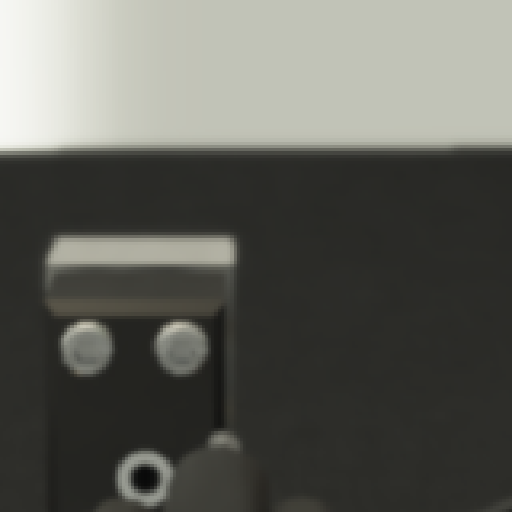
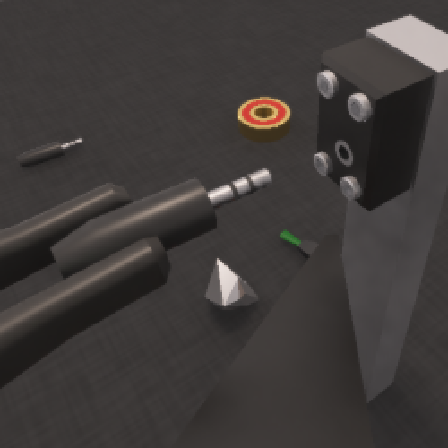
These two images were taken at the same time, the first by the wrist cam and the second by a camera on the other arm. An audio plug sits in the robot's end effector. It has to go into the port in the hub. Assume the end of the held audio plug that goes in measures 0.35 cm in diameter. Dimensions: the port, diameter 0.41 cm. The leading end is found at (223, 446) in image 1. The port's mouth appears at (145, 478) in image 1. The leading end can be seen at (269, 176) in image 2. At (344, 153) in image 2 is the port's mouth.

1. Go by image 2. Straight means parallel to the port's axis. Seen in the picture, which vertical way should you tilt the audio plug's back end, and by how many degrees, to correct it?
Down, 1.5°
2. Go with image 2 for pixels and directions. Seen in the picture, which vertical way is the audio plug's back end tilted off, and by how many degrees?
Up, 1.5°
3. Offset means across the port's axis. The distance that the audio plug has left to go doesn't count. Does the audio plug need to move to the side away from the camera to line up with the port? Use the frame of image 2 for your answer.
Yes
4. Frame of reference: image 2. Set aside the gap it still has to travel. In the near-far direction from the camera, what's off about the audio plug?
It's too near the camera.
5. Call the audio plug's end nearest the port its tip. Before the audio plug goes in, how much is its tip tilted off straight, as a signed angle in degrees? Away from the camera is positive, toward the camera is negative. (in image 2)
-1.7°
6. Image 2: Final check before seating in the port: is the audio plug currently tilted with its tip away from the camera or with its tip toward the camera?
It is tilted with its tip 1.7° toward the camera.
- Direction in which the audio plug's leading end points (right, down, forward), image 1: [0.04, -0.16, 0.99]
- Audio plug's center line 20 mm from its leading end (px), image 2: (174, 216)
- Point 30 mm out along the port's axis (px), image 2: (241, 201)
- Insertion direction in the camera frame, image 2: [0.80, -0.37, 0.47]
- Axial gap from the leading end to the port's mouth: 28.3 mm
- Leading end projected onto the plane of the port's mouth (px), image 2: (375, 127)
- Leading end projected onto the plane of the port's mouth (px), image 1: (221, 369)
